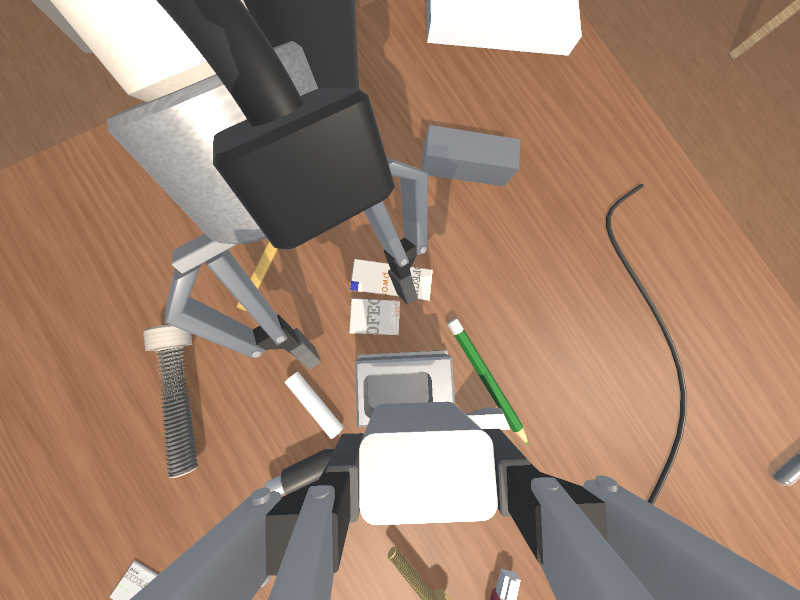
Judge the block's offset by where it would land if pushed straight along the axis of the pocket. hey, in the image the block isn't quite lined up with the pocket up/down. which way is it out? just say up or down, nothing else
down

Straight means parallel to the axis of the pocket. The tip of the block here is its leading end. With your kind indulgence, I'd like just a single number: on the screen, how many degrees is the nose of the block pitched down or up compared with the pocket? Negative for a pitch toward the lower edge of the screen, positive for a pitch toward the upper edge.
-3°

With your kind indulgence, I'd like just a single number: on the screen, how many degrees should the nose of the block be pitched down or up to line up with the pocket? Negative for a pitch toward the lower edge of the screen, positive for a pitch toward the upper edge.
+3°

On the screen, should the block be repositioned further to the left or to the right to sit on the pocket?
It should be repositioned further to the left.

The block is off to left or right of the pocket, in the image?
Right
